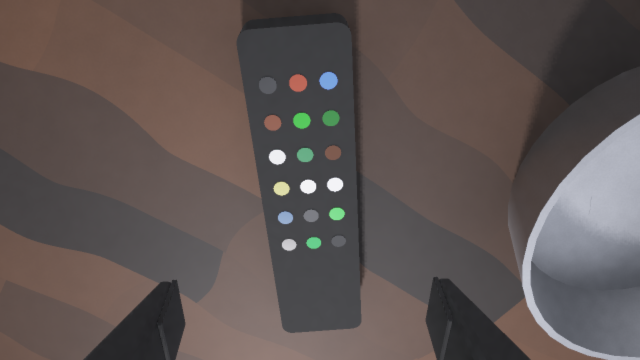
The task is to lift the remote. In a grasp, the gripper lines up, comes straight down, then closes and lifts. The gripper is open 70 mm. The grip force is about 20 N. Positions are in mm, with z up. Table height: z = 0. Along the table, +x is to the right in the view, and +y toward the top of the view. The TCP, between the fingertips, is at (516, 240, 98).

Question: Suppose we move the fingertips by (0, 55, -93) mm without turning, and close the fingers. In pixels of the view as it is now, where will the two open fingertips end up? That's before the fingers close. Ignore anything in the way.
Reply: (215, 26) and (392, 27)

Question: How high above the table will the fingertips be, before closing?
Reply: 5 mm

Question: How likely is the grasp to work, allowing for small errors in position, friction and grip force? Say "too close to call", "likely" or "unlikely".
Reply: likely

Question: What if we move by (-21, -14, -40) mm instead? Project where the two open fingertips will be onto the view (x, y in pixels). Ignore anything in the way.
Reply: (154, 249) and (343, 248)

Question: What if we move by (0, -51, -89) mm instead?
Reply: (237, 244) and (376, 242)

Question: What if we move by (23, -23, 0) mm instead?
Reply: (270, 355) and (494, 351)

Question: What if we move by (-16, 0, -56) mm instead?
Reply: (174, 195) and (355, 194)

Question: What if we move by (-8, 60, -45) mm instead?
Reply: (157, 46) and (391, 47)

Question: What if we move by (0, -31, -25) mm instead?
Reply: (210, 312) and (403, 310)

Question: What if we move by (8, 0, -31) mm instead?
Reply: (226, 233) and (431, 231)

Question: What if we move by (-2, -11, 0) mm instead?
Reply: (182, 329) and (419, 325)
